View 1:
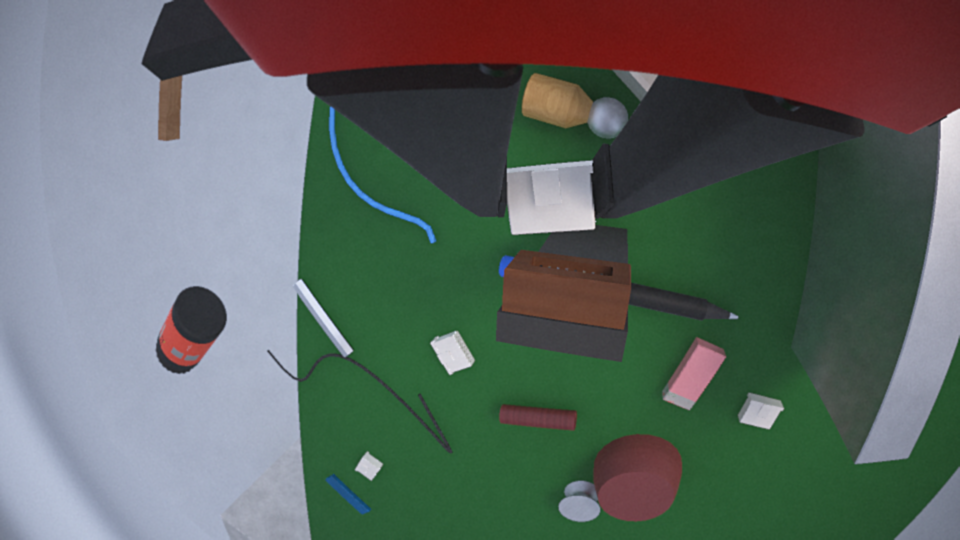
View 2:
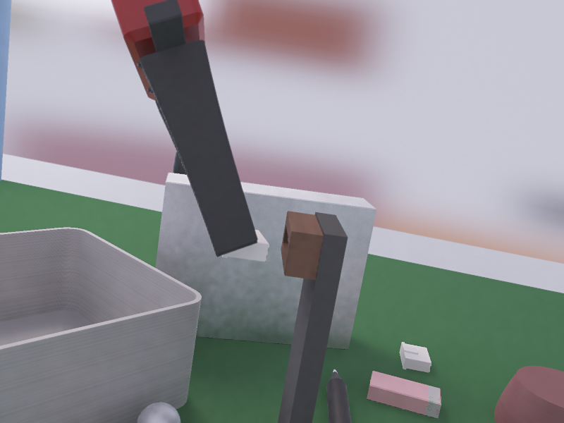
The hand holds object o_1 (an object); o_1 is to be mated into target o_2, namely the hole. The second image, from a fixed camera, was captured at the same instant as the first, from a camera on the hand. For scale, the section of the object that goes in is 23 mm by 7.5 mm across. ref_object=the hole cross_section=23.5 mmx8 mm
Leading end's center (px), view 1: (553, 228)
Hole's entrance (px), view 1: (571, 265)
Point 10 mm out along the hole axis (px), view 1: (574, 231)
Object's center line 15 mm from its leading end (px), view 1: (547, 175)
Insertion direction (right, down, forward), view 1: [-0.03, 0.94, 0.35]
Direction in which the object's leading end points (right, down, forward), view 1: [0.16, 0.92, 0.35]
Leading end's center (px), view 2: (262, 245)
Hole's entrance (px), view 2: (285, 241)
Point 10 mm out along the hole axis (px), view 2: (262, 237)
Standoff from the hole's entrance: 9.7 mm
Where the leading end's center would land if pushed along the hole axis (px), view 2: (285, 249)
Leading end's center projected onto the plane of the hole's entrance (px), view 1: (551, 261)
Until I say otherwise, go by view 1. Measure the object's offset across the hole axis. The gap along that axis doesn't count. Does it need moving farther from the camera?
No.
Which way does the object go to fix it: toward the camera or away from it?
Toward the camera, 2.2 mm.
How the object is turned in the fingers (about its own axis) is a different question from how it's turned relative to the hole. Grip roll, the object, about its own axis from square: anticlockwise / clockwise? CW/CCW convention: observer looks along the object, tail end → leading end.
Clockwise
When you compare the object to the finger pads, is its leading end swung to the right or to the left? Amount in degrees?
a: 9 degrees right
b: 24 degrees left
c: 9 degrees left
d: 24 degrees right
a
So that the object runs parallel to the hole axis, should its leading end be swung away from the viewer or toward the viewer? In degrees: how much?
Toward, 3 degrees
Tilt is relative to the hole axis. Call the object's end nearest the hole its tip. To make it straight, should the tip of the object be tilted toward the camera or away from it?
The tip should be tilted 3° toward the camera.
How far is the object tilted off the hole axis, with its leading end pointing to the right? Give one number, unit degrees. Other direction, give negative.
10
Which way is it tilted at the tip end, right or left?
right
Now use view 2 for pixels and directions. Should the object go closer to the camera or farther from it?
Farther
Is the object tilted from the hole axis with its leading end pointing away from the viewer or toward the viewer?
Away
